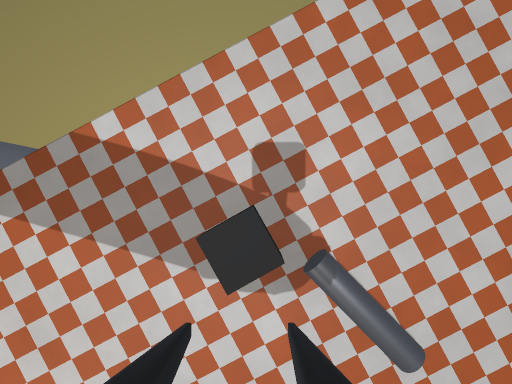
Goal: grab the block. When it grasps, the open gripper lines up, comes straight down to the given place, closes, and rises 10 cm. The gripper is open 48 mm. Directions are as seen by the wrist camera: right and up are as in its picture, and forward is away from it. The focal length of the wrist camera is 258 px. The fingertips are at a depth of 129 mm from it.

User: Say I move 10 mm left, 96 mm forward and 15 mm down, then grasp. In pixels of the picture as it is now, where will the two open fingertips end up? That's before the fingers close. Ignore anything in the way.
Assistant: (207, 288) and (262, 288)

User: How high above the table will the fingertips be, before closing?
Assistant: 26 mm

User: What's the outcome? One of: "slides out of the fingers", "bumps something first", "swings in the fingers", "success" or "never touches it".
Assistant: slides out of the fingers

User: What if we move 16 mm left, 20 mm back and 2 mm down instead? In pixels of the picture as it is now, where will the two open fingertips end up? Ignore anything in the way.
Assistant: (142, 359) and (255, 359)

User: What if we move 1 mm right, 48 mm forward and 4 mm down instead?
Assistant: (209, 298) and (280, 298)

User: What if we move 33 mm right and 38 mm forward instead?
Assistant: (257, 298) and (332, 297)

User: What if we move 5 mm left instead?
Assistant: (180, 329) and (277, 329)

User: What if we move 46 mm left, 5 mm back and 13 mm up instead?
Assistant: (93, 307) and (192, 307)

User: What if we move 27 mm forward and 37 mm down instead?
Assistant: (202, 366) and (282, 367)

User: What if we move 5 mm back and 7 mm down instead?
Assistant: (189, 350) and (289, 350)
